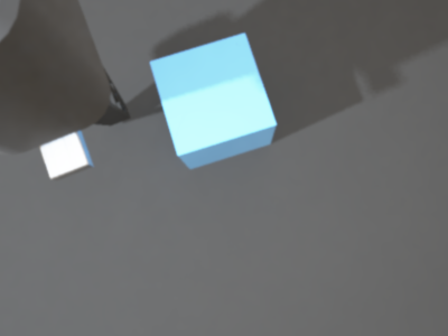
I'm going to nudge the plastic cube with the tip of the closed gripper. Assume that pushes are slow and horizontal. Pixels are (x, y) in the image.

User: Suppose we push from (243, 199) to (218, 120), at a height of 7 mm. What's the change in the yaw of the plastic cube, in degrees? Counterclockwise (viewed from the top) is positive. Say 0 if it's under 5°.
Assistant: 0
